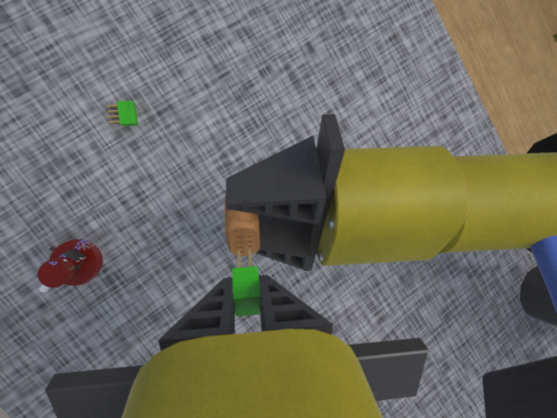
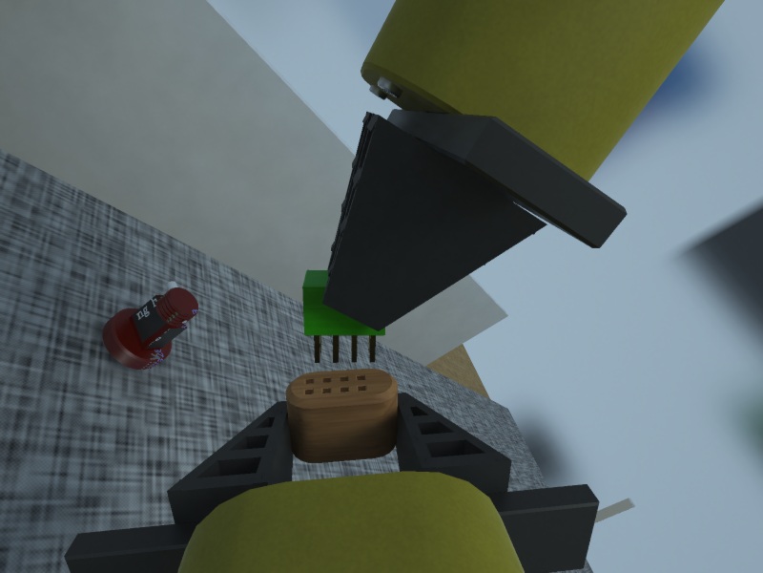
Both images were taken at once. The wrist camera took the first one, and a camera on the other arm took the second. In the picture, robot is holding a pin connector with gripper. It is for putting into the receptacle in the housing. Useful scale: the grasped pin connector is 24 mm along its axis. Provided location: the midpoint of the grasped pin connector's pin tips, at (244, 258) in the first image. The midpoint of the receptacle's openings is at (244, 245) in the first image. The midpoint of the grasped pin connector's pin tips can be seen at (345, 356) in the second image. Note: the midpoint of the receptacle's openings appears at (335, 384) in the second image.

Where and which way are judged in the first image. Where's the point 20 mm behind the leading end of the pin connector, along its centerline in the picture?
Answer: (246, 298)
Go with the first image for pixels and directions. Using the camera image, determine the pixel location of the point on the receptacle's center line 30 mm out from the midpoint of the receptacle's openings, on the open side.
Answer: (247, 302)
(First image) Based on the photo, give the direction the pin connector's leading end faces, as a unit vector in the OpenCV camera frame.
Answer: [-0.11, -0.79, 0.60]
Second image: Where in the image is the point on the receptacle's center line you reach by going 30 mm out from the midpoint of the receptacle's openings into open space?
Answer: (330, 290)
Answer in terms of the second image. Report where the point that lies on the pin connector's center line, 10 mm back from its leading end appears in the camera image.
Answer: (345, 325)
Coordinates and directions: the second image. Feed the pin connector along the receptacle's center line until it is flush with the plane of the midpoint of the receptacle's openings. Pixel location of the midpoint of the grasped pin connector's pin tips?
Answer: (346, 383)
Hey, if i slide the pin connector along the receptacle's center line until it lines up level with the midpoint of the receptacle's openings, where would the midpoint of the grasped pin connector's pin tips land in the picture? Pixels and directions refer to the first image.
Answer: (243, 242)
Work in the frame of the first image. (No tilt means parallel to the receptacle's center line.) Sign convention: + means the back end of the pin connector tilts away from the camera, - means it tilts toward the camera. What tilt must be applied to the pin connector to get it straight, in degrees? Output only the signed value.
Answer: +2
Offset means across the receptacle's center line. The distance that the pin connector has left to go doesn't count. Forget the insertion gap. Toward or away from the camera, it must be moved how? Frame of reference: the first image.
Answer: Away from the camera
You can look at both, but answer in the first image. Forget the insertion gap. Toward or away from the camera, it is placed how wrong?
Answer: Too much toward the camera
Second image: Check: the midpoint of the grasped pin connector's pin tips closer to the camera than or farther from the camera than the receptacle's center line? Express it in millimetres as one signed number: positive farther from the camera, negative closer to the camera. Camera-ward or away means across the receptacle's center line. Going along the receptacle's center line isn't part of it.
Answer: 0
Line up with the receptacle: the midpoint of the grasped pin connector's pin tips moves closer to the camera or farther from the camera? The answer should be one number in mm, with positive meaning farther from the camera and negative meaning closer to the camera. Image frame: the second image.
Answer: 0
